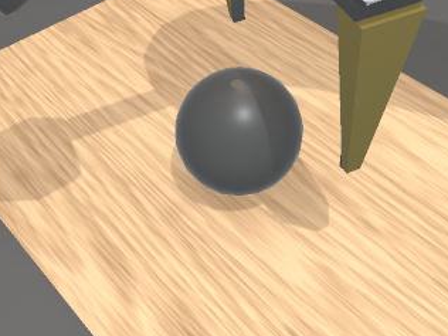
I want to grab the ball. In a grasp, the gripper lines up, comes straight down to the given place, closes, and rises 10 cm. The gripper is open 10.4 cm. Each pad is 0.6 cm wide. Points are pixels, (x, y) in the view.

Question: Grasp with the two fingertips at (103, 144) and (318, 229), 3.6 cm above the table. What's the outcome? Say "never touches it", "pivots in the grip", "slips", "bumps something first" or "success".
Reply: never touches it
